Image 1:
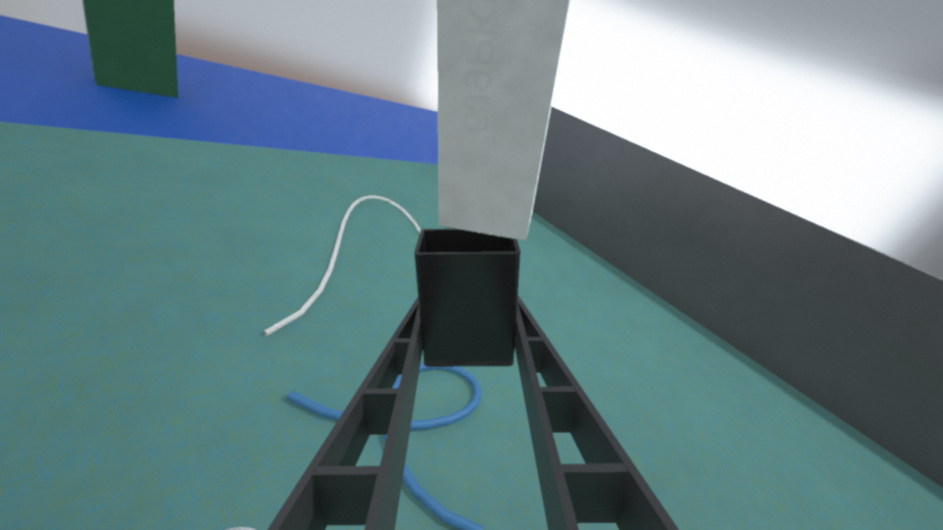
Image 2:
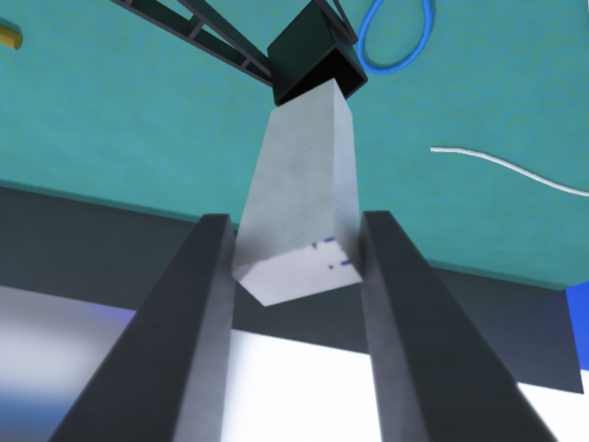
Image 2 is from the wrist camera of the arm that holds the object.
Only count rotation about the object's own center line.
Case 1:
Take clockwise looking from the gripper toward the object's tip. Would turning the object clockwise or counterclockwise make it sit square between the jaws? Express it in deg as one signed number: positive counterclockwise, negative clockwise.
-29
